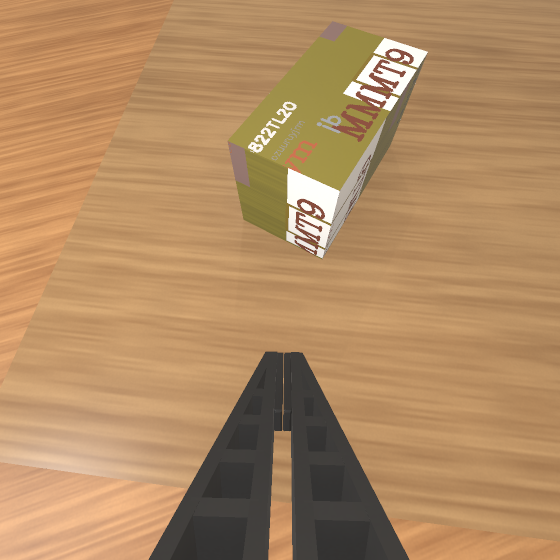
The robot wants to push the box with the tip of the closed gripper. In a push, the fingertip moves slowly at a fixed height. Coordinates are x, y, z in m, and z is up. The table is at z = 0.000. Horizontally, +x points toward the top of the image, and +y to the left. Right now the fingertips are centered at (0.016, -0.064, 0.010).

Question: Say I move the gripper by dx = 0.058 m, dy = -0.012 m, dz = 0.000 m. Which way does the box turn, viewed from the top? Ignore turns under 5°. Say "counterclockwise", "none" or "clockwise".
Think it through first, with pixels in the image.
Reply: The push goes from (283, 360) to (311, 222).
In the image, it goes mostly up.
The center of mass is at (327, 143). Projected to the push's height, it's at (323, 165).
The push's line passes through the center of mass.
Pushing up, through the center of mass, slides it with almost no turn.
Answer: none
